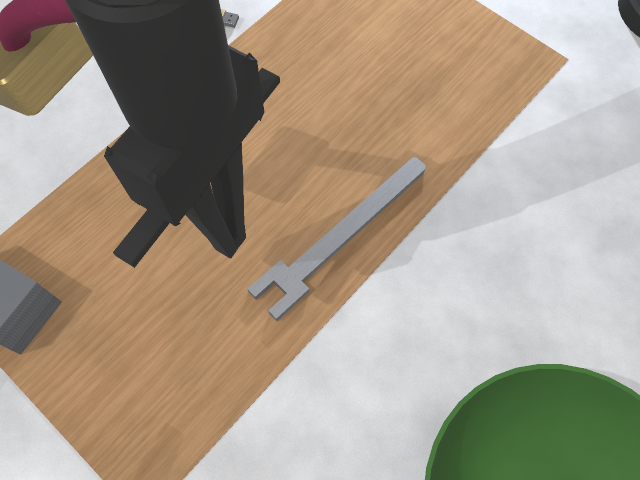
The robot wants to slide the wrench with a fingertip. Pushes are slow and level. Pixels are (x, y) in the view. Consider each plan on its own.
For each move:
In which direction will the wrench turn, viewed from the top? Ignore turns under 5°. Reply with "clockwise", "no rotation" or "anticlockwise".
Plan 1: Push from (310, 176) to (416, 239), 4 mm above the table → clockwise
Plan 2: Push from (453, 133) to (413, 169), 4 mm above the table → no rotation
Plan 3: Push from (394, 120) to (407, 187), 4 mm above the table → clockwise
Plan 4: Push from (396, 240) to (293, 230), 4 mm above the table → anticlockwise
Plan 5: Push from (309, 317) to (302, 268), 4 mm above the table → clockwise
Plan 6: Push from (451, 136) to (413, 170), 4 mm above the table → no rotation
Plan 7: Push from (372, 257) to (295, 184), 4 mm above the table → anticlockwise
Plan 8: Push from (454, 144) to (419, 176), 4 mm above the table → no rotation
